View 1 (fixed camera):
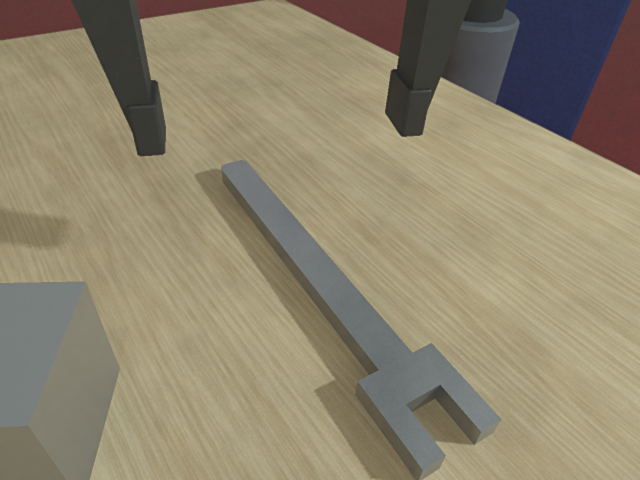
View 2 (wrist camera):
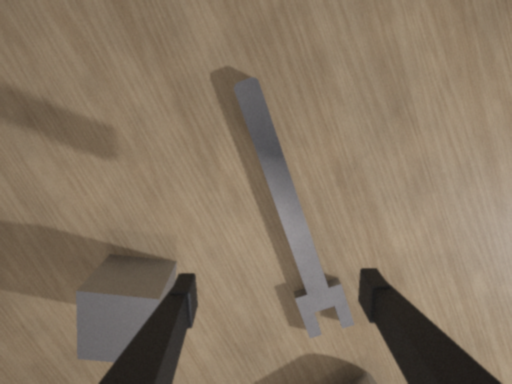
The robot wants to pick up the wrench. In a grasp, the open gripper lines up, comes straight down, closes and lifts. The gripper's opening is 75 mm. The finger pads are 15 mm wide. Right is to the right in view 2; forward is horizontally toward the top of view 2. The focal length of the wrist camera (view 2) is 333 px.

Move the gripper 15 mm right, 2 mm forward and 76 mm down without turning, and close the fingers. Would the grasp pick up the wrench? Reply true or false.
true

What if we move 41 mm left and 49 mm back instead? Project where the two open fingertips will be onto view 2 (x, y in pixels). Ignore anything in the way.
[120, 376] and [269, 372]

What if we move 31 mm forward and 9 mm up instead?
[189, 235] and [371, 230]
